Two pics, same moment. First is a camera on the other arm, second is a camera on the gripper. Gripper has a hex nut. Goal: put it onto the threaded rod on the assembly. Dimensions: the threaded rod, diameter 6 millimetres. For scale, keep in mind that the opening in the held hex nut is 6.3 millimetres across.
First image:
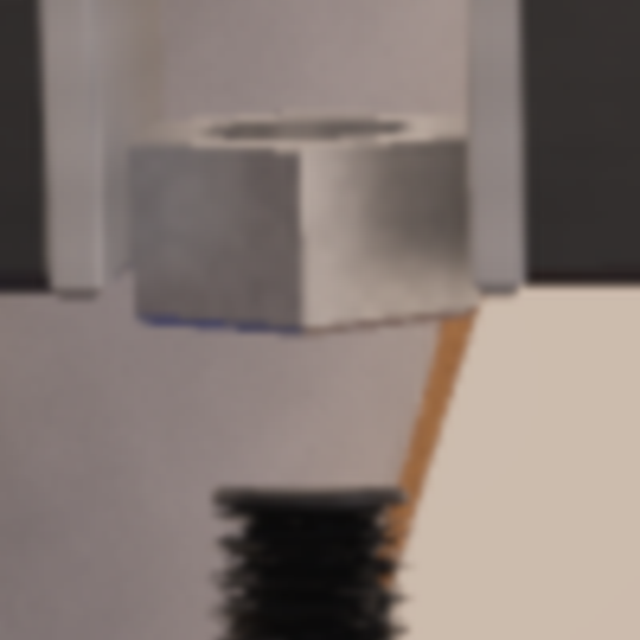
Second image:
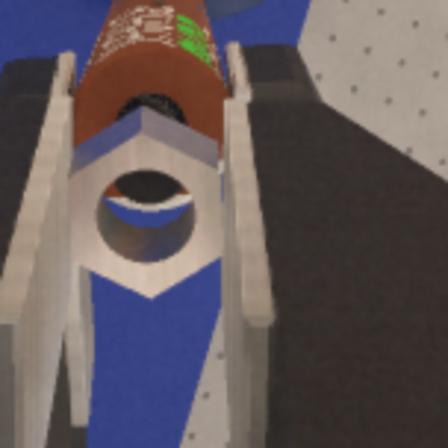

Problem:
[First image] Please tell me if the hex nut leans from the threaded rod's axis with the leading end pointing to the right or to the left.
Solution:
Right
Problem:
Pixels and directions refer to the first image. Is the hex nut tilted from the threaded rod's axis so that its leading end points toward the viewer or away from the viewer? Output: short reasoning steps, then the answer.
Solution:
If it were straight, the hex nut would be seen about 92° from end-on
It's seen about 81° from end-on
Its tail end leans 92 - 81 = 11° toward the viewer, so its leading end points away from the viewer
=> Away
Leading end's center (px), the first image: (308, 306)
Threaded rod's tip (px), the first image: (309, 488)
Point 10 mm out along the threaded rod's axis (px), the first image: (310, 141)
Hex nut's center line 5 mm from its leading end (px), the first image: (304, 132)
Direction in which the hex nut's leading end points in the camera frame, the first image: [0.02, 0.98, 0.18]
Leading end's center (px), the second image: (148, 183)
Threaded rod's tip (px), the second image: (149, 164)
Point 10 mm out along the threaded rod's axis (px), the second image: (147, 198)
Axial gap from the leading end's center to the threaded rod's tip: 5.3 mm
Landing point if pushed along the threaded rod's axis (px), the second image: (149, 166)
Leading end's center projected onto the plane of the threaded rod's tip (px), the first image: (308, 488)
